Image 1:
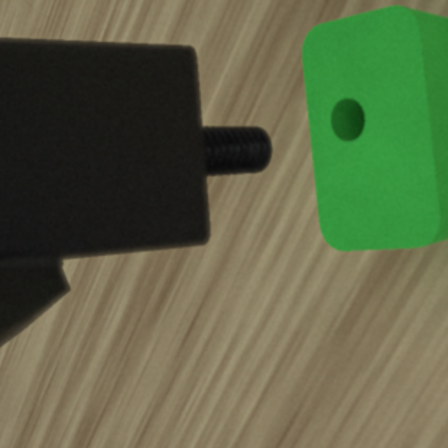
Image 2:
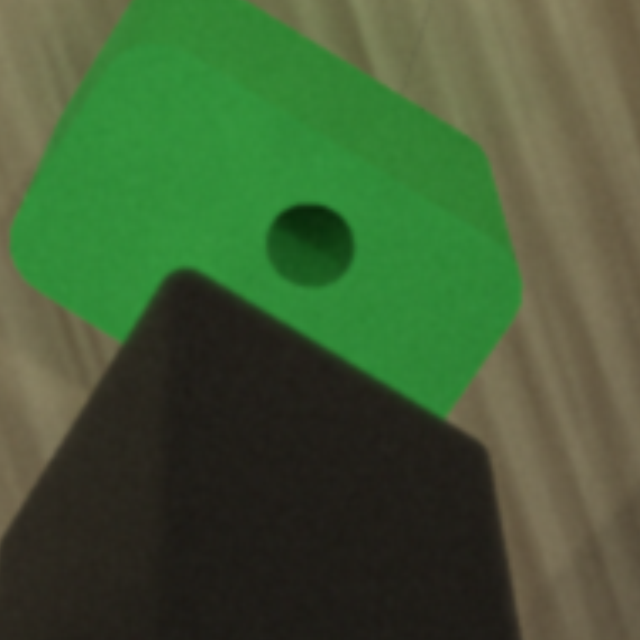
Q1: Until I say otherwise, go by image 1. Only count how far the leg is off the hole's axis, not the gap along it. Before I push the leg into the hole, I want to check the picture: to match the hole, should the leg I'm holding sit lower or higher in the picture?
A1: higher
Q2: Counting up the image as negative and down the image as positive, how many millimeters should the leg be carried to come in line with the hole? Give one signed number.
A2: -5 mm
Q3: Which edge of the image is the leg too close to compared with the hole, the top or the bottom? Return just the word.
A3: bottom
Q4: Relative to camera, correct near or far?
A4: Far
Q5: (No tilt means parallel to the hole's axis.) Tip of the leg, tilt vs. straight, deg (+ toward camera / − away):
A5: 4°
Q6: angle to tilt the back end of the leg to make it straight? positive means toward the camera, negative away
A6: +4°
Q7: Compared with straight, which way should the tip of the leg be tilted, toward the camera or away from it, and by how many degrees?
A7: Away from the camera, 4°
